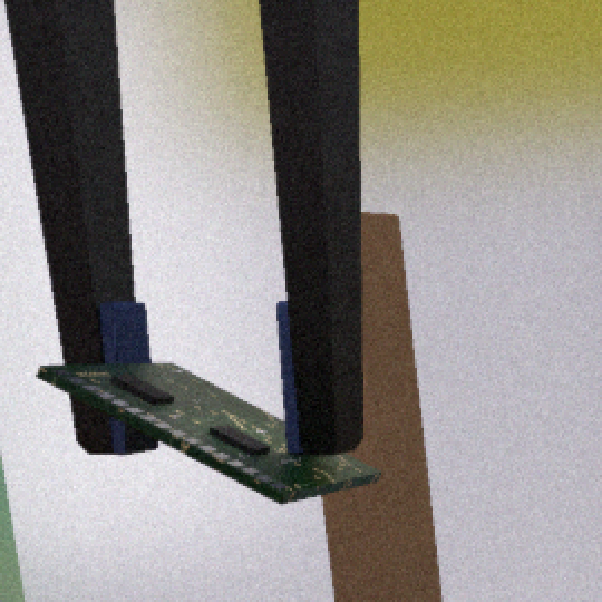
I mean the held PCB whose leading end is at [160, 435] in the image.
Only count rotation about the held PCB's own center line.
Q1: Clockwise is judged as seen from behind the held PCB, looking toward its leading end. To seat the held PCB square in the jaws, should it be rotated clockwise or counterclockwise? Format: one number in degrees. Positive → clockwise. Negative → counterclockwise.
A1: 28

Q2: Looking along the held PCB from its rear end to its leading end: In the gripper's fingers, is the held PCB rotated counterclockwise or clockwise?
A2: Counterclockwise

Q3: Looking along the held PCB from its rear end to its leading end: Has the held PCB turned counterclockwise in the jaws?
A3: Yes

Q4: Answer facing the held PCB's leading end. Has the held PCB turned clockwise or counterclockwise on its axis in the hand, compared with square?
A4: Clockwise
